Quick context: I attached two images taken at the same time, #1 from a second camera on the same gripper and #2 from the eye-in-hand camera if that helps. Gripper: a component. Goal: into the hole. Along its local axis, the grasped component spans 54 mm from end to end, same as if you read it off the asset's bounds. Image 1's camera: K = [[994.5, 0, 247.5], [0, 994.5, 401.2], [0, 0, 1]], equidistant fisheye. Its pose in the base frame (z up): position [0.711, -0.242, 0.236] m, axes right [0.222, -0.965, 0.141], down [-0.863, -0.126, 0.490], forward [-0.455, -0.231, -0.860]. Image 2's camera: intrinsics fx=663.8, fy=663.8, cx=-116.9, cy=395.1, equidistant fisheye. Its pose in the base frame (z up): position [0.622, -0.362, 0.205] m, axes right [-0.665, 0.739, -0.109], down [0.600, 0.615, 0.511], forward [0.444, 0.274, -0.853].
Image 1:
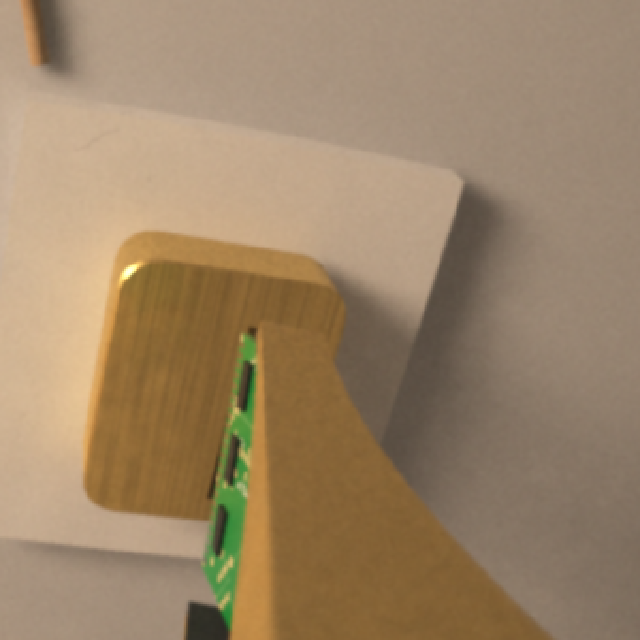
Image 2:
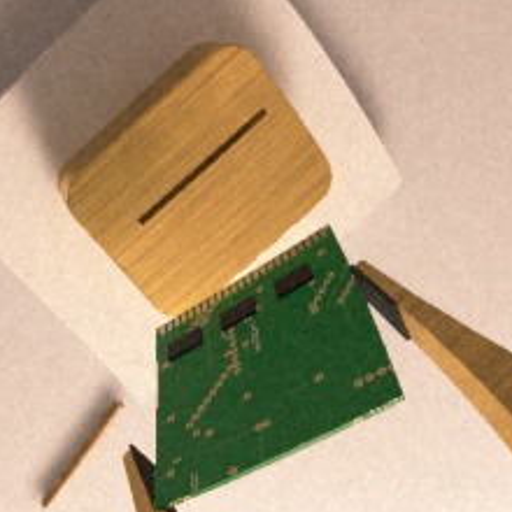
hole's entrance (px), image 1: x=231, y=417
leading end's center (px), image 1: x=224, y=453
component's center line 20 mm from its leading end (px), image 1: x=244, y=482
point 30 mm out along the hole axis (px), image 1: x=248, y=486
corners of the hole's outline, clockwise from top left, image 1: x=249, y=326, x=258, y=327, x=214, y=499, x=206, y=498
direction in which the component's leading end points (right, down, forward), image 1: [-0.20, -0.21, 0.96]
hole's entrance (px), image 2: x=203, y=165
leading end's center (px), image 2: x=241, y=280
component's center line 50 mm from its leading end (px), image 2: x=272, y=443
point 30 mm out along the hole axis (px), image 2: x=246, y=192
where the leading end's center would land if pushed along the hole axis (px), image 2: x=186, y=226
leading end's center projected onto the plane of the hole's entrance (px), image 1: x=203, y=358
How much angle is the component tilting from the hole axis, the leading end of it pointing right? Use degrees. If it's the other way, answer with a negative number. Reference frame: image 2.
11.4
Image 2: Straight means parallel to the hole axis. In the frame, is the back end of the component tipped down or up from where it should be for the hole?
down
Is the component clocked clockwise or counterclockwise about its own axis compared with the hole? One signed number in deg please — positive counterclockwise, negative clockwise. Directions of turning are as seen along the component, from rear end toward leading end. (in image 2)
0.0
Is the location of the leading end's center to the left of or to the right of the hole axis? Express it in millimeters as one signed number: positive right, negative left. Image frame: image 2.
-2
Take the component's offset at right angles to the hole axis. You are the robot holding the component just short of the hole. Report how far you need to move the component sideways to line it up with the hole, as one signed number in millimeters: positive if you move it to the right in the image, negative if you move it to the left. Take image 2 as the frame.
+2 mm
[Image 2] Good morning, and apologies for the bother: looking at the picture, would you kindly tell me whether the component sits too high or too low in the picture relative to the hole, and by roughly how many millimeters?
Too low, by 18 mm
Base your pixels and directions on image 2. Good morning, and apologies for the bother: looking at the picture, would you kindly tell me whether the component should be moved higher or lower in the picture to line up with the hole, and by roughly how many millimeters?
Higher, by 18 mm
